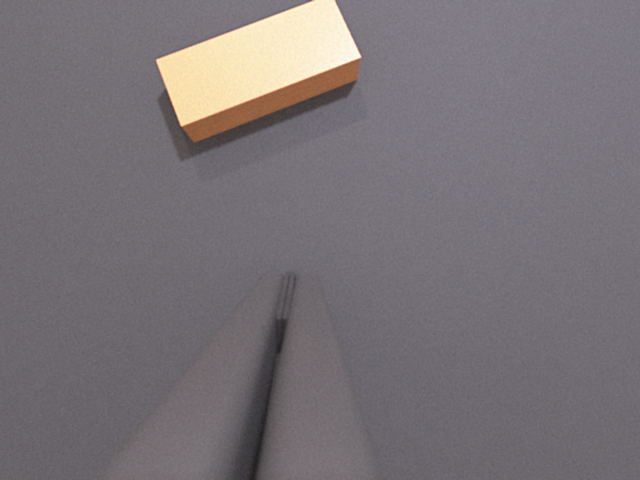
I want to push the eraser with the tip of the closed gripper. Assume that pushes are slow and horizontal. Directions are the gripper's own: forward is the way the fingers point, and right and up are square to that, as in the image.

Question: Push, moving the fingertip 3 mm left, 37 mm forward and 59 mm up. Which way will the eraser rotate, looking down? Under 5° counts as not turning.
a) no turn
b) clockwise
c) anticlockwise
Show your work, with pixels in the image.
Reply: The push goes from (290, 286) to (288, 68).
In the image, it goes mostly up.
The center of mass is at (261, 70).
The push's line passes right of the center of mass.
Pushing up, right of the center of mass, turns it counterclockwise.
Answer: c

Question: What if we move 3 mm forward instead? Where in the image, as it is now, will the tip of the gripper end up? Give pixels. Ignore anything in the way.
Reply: (291, 282)

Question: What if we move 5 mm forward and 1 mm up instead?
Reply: (292, 274)
